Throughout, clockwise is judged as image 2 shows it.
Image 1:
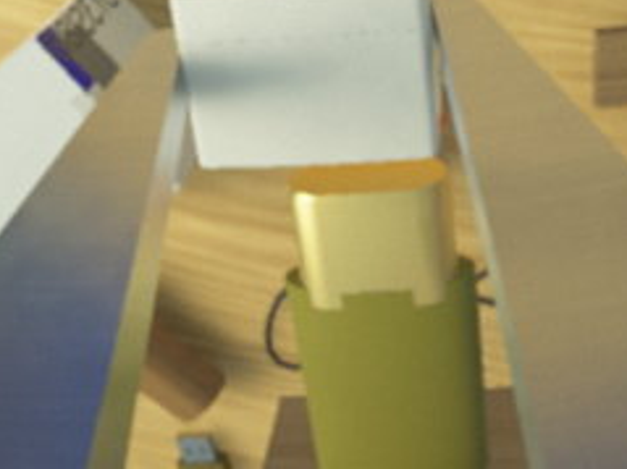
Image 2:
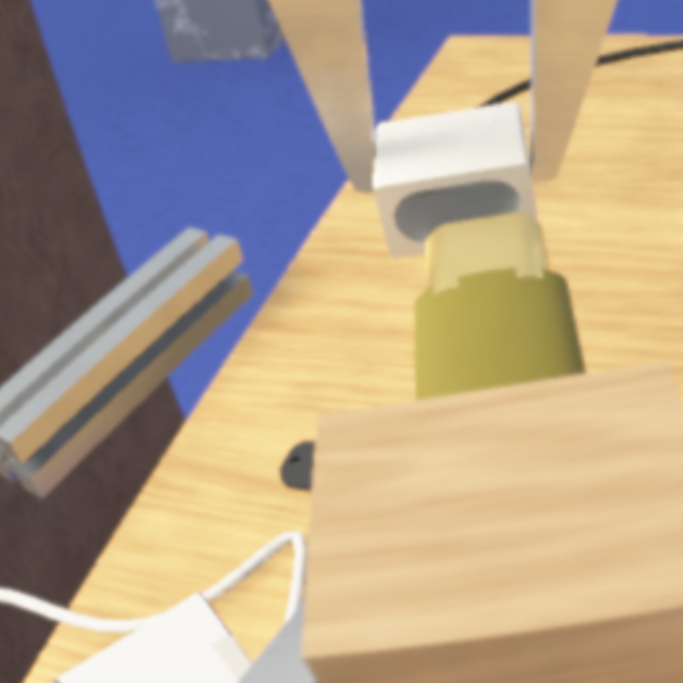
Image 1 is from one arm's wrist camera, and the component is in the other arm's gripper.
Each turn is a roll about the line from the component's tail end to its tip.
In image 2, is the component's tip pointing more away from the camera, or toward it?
away
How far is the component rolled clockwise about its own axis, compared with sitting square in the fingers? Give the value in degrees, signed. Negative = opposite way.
0
